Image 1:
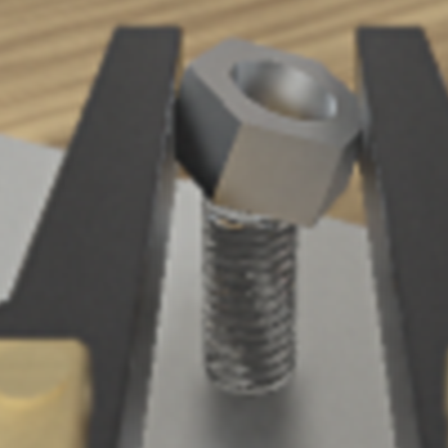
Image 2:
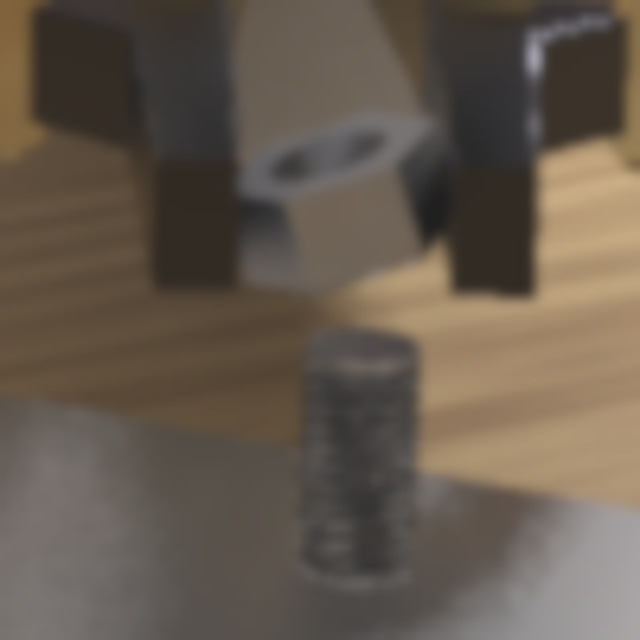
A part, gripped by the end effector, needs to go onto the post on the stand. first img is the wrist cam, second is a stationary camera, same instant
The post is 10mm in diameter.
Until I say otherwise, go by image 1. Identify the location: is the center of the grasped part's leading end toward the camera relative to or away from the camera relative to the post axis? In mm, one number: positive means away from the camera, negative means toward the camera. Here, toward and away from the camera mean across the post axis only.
-6
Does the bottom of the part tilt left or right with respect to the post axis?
left
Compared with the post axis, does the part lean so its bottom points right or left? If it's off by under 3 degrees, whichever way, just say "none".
left
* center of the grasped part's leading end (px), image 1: (253, 168)
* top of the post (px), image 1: (249, 195)
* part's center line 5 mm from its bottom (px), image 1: (271, 122)
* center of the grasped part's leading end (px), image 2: (357, 250)
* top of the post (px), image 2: (363, 344)
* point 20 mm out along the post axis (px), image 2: (372, 109)
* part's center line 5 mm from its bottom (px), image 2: (339, 194)
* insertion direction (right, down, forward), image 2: [0.01, 0.95, 0.31]
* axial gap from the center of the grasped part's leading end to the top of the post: 6 mm
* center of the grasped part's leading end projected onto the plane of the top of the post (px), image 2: (354, 322)
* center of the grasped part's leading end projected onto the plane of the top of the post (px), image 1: (253, 227)
